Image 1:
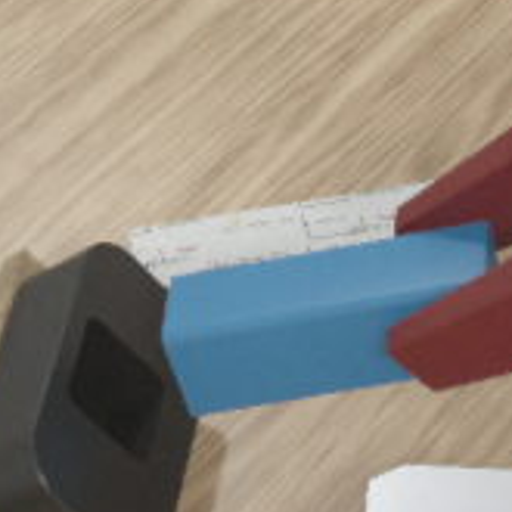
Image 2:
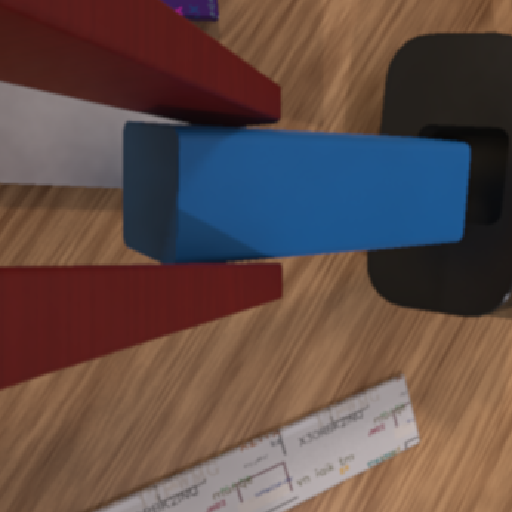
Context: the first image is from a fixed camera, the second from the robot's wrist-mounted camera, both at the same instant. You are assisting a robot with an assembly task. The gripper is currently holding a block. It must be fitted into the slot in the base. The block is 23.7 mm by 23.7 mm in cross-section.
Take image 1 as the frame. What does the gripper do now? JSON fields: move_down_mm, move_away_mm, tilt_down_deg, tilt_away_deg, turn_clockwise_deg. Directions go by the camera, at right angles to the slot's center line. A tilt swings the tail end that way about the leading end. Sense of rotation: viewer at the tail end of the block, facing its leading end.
{"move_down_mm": 2.5, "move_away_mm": -4.9, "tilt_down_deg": -15, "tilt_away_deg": -20, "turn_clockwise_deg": -4}
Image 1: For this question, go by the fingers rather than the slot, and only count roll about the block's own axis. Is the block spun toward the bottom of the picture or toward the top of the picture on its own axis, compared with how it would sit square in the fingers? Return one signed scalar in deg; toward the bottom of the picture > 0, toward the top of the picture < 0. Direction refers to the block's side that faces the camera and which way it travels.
-11.9
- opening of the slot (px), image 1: (117, 389)
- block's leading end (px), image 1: (182, 346)
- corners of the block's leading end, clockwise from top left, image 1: (171, 271), (202, 354), (192, 422), (160, 339)
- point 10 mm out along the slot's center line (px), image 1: (151, 374)
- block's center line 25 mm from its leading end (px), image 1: (292, 327)
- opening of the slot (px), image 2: (458, 173)
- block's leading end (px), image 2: (431, 187)
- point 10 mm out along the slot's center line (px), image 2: (445, 169)
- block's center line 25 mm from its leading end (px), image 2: (352, 188)
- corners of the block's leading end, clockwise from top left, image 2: (402, 136), (471, 143), (462, 243), (396, 227)
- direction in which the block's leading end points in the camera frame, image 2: [0.73, -0.06, 0.68]
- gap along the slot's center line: 17.1 mm
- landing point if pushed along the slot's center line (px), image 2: (453, 193)
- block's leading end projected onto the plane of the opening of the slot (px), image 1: (124, 374)
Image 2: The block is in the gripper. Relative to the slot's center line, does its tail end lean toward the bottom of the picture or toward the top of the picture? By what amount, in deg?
11.9° down
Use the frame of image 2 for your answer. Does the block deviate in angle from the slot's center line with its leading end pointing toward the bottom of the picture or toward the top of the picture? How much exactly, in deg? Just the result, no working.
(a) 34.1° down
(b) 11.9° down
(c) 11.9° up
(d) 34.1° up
c
